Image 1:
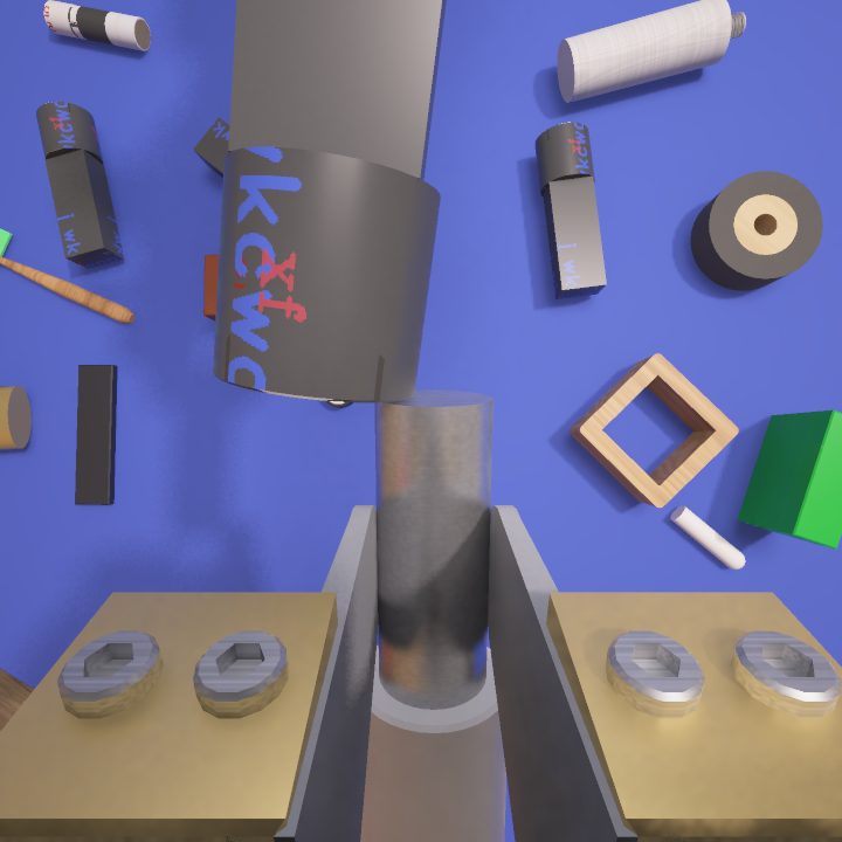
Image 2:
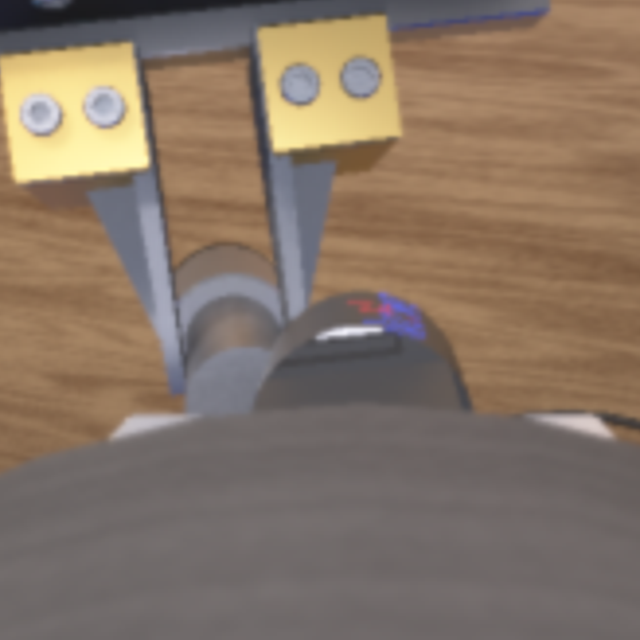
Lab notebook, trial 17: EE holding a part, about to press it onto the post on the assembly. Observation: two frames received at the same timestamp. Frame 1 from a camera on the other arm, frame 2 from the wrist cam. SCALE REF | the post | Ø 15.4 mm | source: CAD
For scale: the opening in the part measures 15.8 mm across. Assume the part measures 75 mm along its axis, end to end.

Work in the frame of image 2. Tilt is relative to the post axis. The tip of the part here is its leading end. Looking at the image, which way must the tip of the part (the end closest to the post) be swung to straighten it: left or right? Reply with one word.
left

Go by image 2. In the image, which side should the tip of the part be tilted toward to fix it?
Left

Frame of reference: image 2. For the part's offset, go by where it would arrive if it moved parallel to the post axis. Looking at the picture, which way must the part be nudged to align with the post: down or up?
Down

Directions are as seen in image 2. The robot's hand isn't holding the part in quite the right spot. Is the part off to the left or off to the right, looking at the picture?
It's off to the right.

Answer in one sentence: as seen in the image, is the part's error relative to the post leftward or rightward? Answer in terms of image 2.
Its error is rightward.
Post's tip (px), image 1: [433, 397]
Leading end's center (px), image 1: [317, 382]
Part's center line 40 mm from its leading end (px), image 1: [350, 33]
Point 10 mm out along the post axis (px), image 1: [434, 319]
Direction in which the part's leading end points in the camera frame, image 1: [-0.13, 0.97, 0.20]
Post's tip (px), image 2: [245, 405]
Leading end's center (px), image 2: [362, 388]
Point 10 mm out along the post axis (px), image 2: [249, 426]
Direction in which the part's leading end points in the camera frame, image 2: [0.00, -0.20, 0.98]
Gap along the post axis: 2.0 mm
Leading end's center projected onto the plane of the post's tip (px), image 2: [360, 384]
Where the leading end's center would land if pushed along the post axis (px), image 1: [318, 398]

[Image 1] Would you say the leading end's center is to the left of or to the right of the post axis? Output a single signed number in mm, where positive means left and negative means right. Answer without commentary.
14.9
